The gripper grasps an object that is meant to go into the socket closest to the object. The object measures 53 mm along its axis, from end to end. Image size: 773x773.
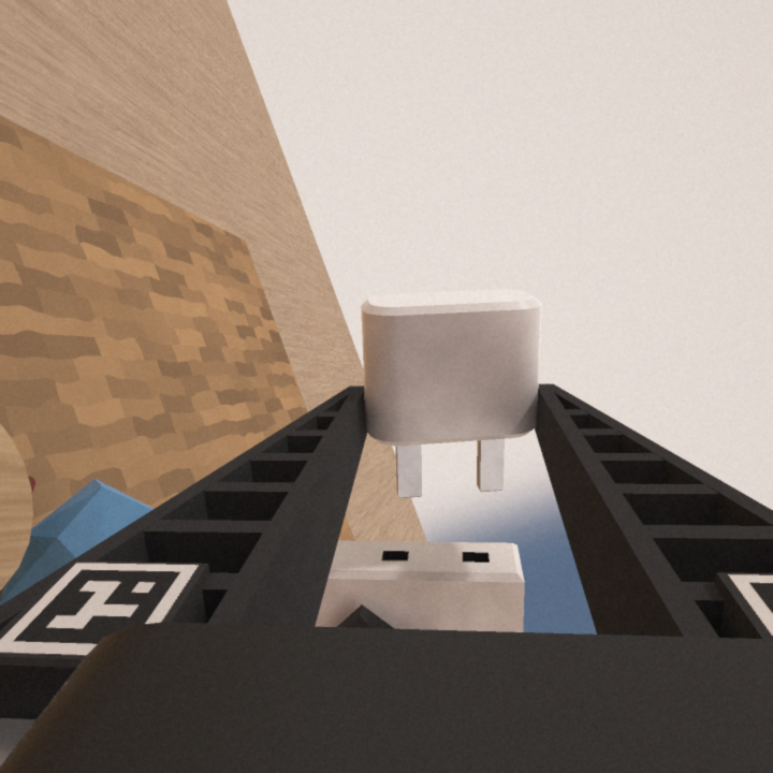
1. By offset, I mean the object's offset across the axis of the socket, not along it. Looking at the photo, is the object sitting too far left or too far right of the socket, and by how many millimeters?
Too far right, 4.2 mm
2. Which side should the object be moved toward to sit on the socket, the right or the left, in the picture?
left
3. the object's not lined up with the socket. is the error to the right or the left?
to the right
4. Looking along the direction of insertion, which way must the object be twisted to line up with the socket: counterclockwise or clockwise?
clockwise
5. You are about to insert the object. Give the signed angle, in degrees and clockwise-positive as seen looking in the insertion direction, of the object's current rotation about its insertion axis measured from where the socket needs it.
-12°
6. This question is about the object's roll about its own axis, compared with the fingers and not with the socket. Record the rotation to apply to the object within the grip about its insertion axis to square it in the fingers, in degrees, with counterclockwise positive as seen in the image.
-12°
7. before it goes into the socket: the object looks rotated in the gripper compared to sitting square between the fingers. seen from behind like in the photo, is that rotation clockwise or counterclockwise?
counterclockwise
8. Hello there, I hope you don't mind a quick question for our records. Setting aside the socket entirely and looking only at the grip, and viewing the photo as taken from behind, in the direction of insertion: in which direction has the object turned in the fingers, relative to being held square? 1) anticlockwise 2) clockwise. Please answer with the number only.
1
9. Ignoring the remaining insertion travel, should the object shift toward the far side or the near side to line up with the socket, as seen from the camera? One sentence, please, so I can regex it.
It should shift toward the near side.
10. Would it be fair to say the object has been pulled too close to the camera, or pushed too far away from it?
pushed
